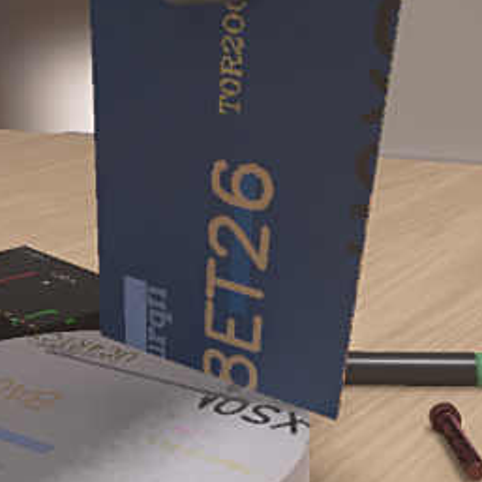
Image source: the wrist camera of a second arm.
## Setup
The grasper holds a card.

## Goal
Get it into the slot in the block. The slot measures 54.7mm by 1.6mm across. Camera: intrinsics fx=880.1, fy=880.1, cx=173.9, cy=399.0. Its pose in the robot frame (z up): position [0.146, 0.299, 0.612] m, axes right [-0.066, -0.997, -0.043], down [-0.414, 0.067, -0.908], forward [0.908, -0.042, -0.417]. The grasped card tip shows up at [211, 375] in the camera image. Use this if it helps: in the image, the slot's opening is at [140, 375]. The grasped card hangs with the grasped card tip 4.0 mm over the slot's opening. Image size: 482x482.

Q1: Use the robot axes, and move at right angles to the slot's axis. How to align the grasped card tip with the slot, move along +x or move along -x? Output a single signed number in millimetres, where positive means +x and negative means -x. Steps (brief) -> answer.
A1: Move right ≈ -14.5 mm, along [-0.05, -1.00, 0.00]
Move farther from the camera ≈ 11.1 mm, along [1.00, -0.05, 0.00]
x: -14.5 × -0.05 + 11.1 × 1.0 = 11.8 mm
Final answer: 11.8
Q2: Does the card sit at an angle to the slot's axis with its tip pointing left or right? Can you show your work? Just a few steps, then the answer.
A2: Tip at [211, 375]
50 mm back along its center line: [224, 120]
If it were straight, that would be at [204, 110]
The difference has a component of 17.1 px right
At about 5.91 px/mm, that's 17.1 / 5.91 = 2.9 mm
Its tail end leans asin(2.9 / 50) = 3° that way, so its tip points left
Final answer: left
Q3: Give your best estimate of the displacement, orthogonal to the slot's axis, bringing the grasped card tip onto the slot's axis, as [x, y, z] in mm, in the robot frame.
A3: [11.8, 14.0, 0.0]
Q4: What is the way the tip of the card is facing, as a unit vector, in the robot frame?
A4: [0.17, 0.05, -0.98]
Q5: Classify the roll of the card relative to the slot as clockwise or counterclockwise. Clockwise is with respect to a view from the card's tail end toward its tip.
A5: counterclockwise
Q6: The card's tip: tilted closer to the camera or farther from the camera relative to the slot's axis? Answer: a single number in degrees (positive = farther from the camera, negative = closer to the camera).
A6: 10
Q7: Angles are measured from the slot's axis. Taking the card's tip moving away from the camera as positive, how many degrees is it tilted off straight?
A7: 10°
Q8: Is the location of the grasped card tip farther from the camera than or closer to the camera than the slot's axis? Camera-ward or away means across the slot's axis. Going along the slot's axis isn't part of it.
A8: closer
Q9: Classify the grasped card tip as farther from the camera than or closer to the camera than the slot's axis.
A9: closer
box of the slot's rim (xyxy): [46, 350, 249, 404]
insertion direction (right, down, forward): [0.04, 0.91, 0.42]
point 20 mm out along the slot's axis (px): [134, 283]
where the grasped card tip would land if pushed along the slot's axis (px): [212, 393]
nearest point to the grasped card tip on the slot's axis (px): [138, 357]
